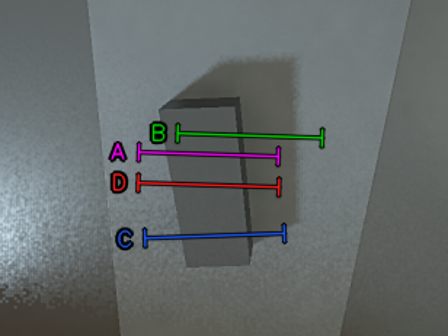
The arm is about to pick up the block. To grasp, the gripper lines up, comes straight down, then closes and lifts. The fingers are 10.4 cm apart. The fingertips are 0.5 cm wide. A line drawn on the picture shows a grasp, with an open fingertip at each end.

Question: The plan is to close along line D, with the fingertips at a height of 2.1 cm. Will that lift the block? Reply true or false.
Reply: true
